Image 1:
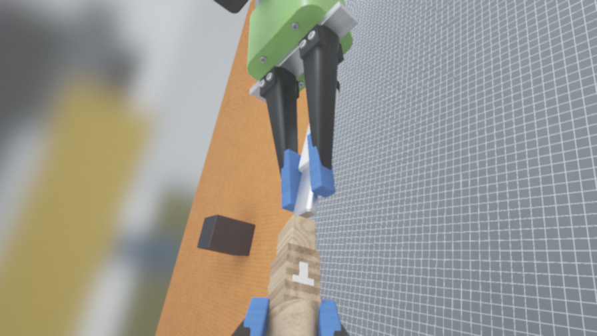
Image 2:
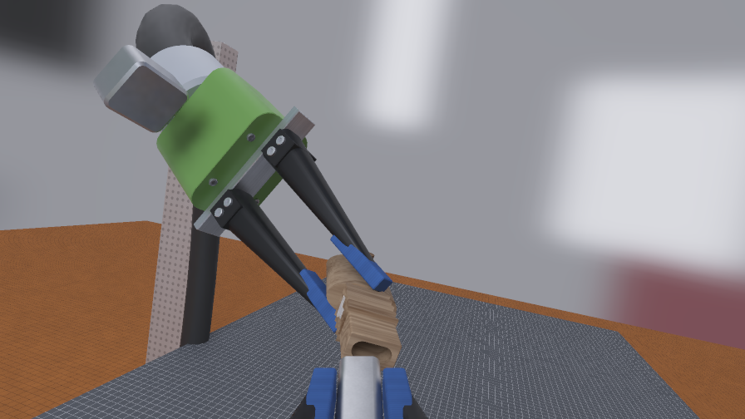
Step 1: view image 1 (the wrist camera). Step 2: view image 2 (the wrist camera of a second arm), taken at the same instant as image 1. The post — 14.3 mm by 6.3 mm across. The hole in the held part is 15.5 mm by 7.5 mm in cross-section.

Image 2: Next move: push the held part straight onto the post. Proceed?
No. Tilt the held part's rear end 5° to the right and 5° nearer to the camera, pivoting on its leading end. Turn it 19° clockwise, as seen from its rear end. Shift the held part 4.3 mm to the left. Then guide it straight on.
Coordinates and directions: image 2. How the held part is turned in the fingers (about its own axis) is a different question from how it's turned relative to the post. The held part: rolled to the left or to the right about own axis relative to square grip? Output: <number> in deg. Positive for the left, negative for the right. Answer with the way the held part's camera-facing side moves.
22
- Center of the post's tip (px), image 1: (303, 216)
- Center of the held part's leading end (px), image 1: (296, 228)
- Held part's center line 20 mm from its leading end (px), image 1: (294, 265)
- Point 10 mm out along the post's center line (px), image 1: (300, 233)
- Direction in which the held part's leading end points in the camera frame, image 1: [0.04, -0.71, 0.70]
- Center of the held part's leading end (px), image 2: (371, 353)
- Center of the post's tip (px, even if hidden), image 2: (359, 361)
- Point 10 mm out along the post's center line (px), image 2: (360, 344)
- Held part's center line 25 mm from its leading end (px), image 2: (365, 320)
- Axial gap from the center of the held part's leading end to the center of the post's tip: 5.0 mm
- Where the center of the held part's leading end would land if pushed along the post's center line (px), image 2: (372, 362)
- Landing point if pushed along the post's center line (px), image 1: (298, 219)
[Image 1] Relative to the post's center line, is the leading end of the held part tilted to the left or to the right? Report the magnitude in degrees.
7° left
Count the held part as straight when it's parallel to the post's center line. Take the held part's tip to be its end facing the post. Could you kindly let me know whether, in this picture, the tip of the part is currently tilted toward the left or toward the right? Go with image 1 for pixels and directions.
The tip is tilted toward the left.
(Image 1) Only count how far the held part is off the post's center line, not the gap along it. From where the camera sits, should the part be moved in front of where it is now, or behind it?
in front
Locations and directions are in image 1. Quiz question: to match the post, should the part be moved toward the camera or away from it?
Toward it
